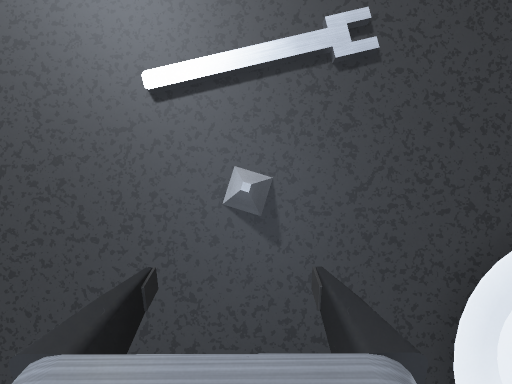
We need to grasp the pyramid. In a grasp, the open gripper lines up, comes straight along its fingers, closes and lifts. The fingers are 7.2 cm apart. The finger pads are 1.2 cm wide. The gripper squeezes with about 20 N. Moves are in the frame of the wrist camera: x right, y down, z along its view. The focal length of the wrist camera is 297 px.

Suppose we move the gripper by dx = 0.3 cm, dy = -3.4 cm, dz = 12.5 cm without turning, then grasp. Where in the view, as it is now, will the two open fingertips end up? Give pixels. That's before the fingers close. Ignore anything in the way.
(208, 198) and (289, 198)

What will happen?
It's held firmly, and lifts cleanly.
